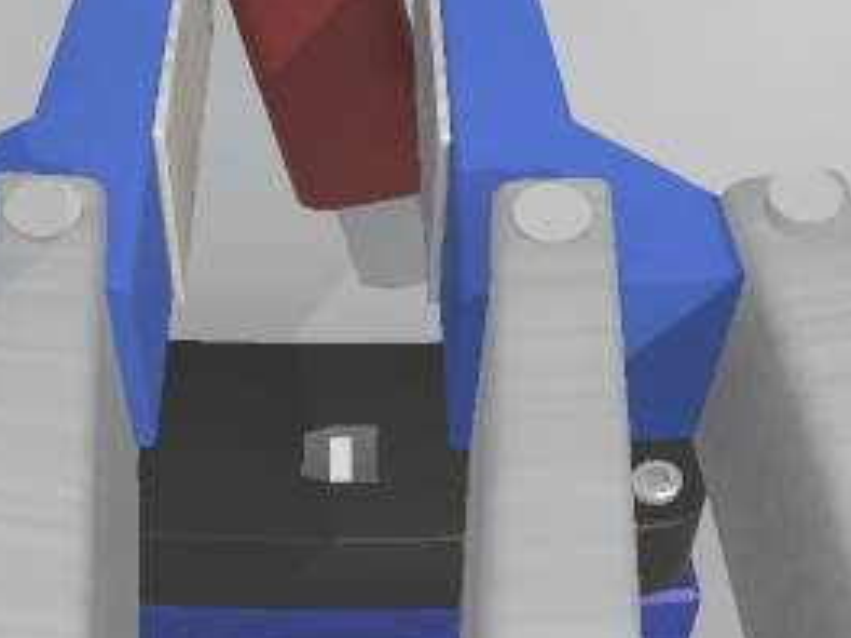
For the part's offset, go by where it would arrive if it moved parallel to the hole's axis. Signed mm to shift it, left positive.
6 mm
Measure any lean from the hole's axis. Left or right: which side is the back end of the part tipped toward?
Left
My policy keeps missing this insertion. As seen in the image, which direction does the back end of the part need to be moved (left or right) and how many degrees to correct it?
Right, 14 degrees
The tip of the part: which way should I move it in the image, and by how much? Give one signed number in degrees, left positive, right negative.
14°
